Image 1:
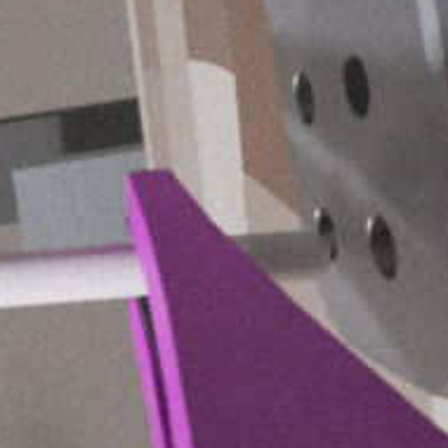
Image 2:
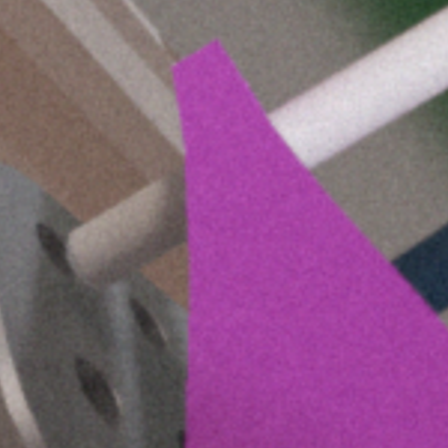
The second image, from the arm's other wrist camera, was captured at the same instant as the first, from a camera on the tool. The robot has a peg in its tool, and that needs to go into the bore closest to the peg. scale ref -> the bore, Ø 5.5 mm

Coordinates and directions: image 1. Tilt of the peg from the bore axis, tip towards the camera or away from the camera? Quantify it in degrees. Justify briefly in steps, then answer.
If it were straight, the peg would be seen about 72° from end-on
It's seen about 70° from end-on
Its tail end leans 72 - 70 = 2° towards the camera, so its tip points away from the camera
=> Away, 2°

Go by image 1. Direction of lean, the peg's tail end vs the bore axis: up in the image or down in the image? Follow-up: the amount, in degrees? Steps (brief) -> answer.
Tip at (323,254)
30 mm back along its center line: (16,278)
If it were straight, that would be at (19,303)
The difference has a component of 25.9 px up in the image
At about 10.55 px/mm, that's 25.9 / 10.55 = 2.5 mm
Its tail end leans asin(2.5 / 30) = 5° that way, so its tip points down in the image
=> Up, 5°

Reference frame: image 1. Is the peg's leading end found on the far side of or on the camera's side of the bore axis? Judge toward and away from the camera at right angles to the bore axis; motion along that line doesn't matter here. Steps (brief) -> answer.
Image 1: tip at (323,254), bore at (326,233)
Image 2: tip at (78,266), bore at (57,250)
Let g be the gap along the axis, d the offset away from image 1's camera, and s the offset downward in image 1
s ≈ 2.0 mm
In image 1 it looks 0.6 mm out along the axis: 0.95 g + 0.31 d = 0.6
In image 2 it looks 1.9 mm across the axis (down is positive): -0.8 d - 0.6 s = 1.9
Solving: g = 1.9 mm, d = -3.9 mm
=> Camera's side

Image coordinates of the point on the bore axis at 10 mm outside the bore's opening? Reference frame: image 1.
(230,249)

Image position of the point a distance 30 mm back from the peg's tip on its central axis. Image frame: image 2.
(414,66)

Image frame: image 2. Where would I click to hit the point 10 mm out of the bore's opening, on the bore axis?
(155,180)

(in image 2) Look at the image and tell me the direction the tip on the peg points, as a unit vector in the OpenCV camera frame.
[-0.84, 0.53, 0.11]

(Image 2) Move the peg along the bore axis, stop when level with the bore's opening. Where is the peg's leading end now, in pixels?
(58,280)

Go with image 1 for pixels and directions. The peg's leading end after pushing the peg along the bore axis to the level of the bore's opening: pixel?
(342,251)

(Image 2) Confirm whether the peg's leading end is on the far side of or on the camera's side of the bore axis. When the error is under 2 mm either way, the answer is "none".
Camera's side

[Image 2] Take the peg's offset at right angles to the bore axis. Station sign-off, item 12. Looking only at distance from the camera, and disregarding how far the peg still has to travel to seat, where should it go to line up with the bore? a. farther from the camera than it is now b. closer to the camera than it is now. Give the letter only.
a

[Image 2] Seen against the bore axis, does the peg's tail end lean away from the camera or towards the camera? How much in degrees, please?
Away, 3°

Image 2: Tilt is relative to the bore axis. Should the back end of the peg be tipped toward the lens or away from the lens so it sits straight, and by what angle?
Toward the lens, 3°
